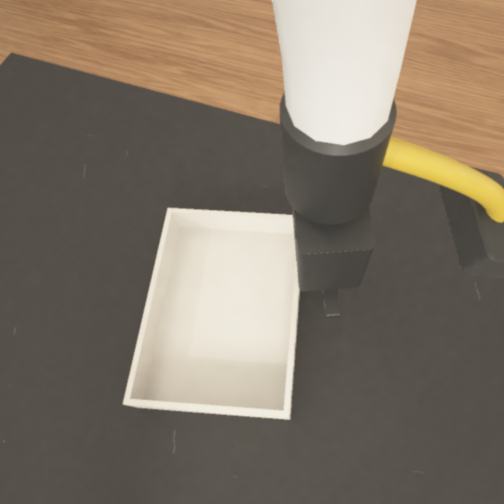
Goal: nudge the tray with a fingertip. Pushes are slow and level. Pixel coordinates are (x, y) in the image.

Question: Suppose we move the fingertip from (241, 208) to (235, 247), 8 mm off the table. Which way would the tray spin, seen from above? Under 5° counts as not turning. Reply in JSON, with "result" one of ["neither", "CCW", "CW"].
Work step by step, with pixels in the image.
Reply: In the image, it goes mostly down.
The center of mass is at (226, 309).
The push's line passes through the center of mass.
Pushing down, through the center of mass, slides it with almost no turn.
Answer: {"result": "neither"}
